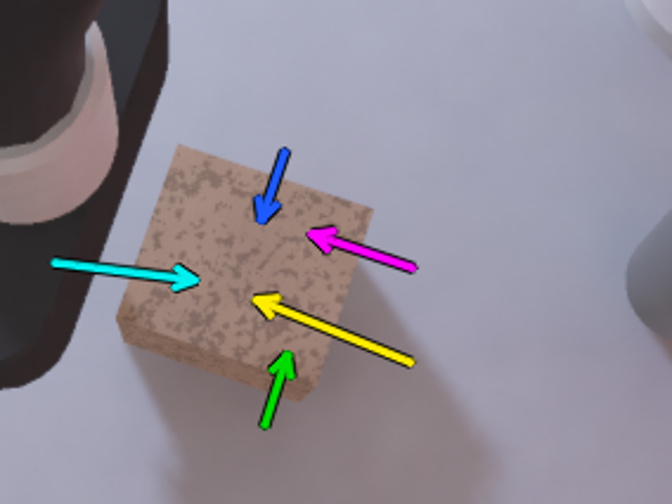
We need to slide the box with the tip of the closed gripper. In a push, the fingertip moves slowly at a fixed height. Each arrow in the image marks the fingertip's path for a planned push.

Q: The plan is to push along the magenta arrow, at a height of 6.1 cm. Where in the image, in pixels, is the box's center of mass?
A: [241, 279]

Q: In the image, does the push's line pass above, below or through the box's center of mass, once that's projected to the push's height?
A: Above it

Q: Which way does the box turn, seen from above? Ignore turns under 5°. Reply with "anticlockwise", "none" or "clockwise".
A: anticlockwise
